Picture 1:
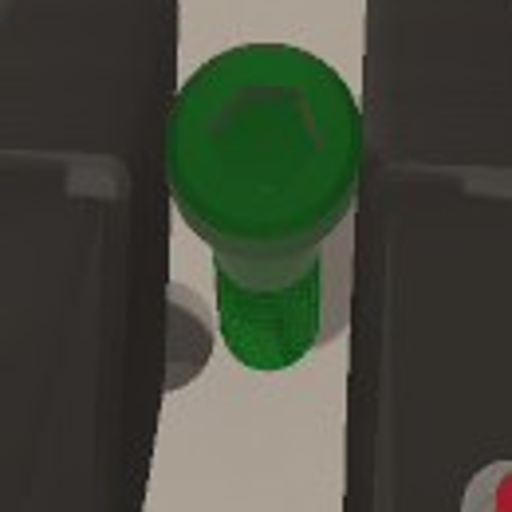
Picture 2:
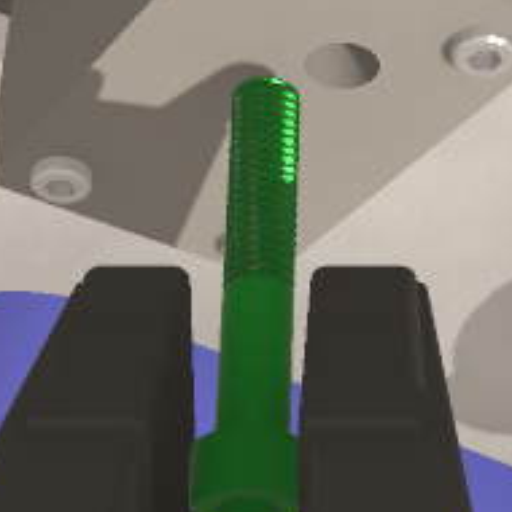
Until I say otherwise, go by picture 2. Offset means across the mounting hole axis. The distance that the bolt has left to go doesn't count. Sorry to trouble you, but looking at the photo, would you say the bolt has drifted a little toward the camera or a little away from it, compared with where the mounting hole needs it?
away
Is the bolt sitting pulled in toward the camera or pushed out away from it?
Pushed out away from the camera, 0.7 mm.
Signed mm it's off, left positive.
6.6 mm
